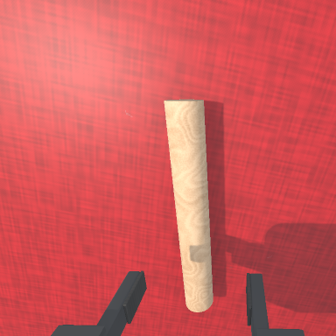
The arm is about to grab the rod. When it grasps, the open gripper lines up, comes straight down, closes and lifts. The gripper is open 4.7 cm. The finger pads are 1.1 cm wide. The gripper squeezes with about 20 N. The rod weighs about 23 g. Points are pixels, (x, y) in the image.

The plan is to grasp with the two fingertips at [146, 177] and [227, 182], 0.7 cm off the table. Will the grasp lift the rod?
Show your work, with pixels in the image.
Way in: clear.
The fingers overlap it by 1.2 cm from their tips.
Width at the pads: 1.9 cm
Once gripped, the pads press on it about 5° from head-on.
Weight: about 23 g
Center of mass: [193, 218], 2.4 cm horizontally from the middle of where it's gripped
The pads can hold that.
Answer: Yes.
